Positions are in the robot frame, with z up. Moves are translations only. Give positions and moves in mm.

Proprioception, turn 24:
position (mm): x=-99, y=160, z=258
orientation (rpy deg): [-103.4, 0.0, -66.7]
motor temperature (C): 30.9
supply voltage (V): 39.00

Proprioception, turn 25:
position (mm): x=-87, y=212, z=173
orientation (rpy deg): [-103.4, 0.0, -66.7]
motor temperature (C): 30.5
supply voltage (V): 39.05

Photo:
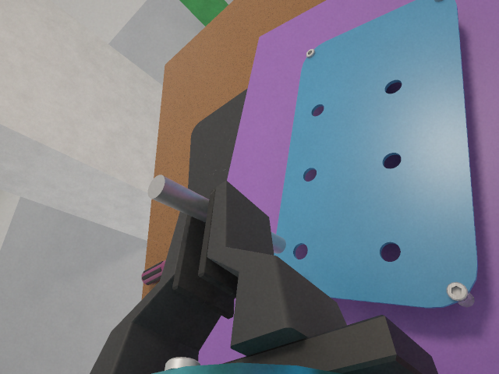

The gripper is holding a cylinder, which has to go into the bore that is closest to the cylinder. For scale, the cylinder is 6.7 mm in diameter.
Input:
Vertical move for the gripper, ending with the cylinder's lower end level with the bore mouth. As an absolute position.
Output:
x=-87, y=212, z=155
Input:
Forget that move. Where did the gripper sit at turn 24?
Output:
x=-99, y=160, z=258
